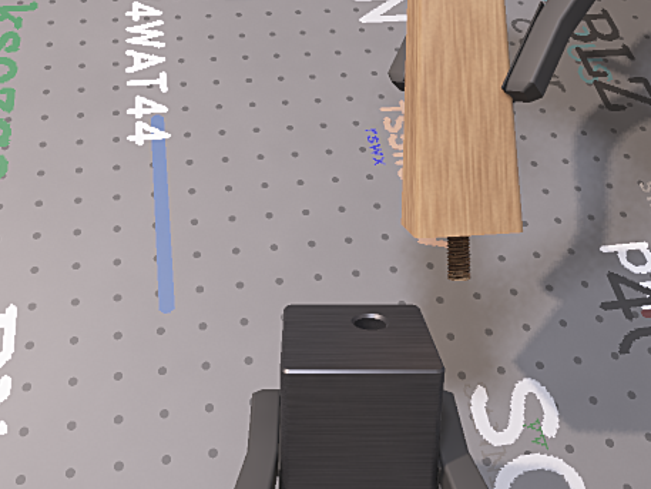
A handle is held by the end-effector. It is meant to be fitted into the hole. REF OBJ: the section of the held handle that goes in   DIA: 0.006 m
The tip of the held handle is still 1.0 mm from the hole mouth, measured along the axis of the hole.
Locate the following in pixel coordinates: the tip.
(459, 278)
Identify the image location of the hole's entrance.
(370, 321)
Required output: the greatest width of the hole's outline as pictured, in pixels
32 px
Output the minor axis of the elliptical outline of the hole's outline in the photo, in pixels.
14 px
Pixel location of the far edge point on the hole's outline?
(371, 314)
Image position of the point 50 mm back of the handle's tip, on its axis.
(454, 78)
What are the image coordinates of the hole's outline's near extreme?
(368, 328)
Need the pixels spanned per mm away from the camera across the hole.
2.0
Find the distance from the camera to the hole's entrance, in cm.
14.6 cm
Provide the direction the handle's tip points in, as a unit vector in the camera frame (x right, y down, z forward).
[0.06, 0.99, 0.15]
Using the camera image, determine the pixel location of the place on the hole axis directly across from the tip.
(370, 317)
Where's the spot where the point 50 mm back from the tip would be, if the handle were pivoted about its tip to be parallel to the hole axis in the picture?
(474, 77)
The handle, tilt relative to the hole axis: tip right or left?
Right
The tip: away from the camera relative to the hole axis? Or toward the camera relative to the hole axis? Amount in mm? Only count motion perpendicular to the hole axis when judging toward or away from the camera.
Away, 27.6 mm
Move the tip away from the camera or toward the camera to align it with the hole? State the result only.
Toward
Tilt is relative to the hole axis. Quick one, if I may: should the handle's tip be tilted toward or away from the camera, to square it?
Away
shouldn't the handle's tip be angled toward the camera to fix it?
no
